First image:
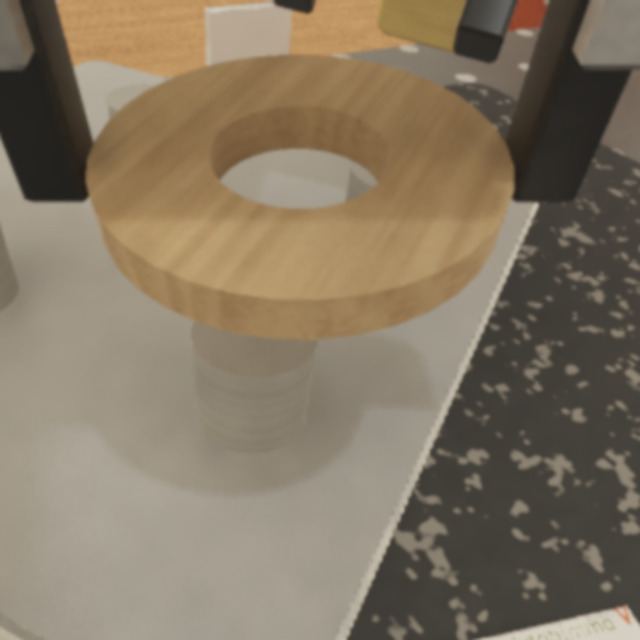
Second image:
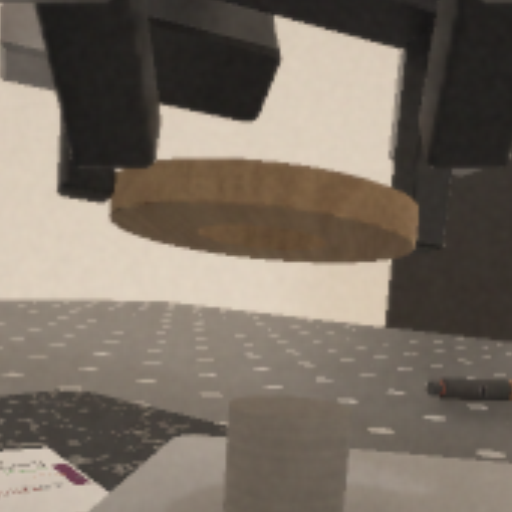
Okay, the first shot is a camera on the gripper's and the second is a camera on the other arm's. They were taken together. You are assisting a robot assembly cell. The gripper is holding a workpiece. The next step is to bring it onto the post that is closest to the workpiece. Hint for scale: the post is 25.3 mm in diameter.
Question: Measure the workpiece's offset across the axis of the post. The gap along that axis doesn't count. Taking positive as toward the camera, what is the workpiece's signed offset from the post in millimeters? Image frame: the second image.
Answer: -4.4 mm
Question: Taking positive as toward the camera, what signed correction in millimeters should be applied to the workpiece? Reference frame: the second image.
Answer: +4.4 mm
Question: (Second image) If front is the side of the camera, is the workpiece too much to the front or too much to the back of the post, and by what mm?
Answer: Too much to the back, 4.4 mm.
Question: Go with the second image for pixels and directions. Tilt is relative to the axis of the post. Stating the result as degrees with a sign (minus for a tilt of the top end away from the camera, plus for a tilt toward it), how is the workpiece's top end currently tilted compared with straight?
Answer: -8°
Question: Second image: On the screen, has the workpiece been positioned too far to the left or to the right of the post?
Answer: It has been positioned too far to the left.
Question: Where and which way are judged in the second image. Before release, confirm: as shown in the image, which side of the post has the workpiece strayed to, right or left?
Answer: Left
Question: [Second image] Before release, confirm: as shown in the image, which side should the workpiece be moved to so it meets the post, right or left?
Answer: Right
